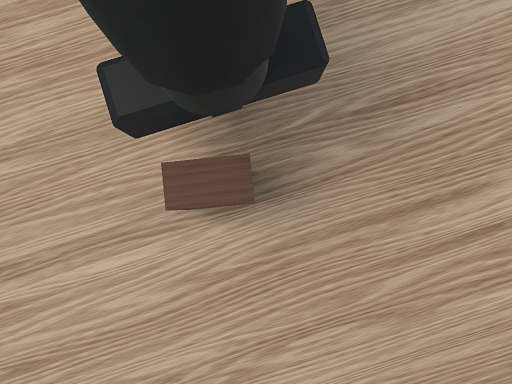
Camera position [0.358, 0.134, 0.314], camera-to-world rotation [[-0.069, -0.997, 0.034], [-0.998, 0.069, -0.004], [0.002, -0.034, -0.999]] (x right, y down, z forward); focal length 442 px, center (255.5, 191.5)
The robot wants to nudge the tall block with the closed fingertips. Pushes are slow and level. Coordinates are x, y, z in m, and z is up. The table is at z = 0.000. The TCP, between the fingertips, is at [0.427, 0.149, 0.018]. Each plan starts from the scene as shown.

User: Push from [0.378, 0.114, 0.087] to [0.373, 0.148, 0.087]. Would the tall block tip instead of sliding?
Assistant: Yes

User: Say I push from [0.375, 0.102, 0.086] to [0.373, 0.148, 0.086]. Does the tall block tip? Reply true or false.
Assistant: true

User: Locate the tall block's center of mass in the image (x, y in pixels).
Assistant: [216, 186]

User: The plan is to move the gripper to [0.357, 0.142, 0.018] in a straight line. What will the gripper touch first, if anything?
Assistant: The tall block
